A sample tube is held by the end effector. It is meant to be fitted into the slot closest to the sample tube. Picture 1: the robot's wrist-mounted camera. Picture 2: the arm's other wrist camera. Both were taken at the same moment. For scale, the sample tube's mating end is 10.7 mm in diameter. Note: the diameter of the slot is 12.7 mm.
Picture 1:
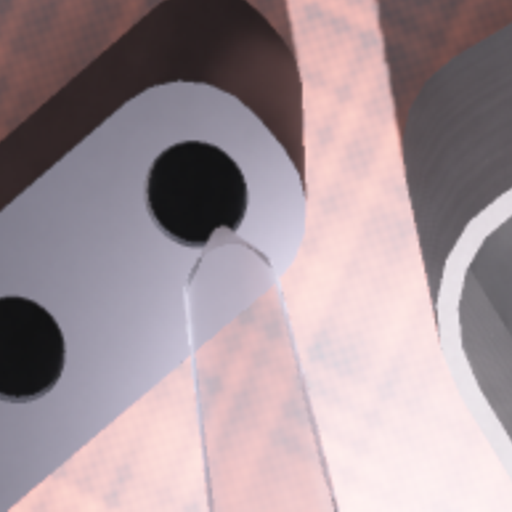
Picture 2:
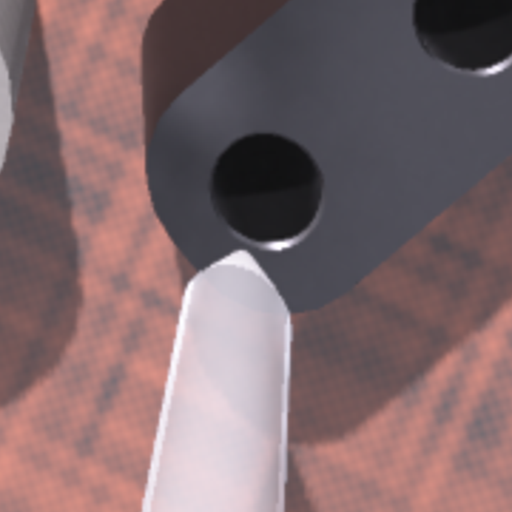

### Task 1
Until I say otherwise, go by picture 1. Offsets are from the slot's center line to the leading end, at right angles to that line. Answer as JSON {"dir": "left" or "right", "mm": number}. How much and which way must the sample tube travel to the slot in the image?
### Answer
{"dir": "left", "mm": 3.9}
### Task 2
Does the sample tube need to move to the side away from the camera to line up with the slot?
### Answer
Yes
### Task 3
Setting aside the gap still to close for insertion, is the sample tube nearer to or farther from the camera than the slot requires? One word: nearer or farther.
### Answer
nearer
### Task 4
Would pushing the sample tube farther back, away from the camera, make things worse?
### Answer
No
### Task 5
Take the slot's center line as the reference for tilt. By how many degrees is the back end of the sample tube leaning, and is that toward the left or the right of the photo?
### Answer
10.2°, toward the right.
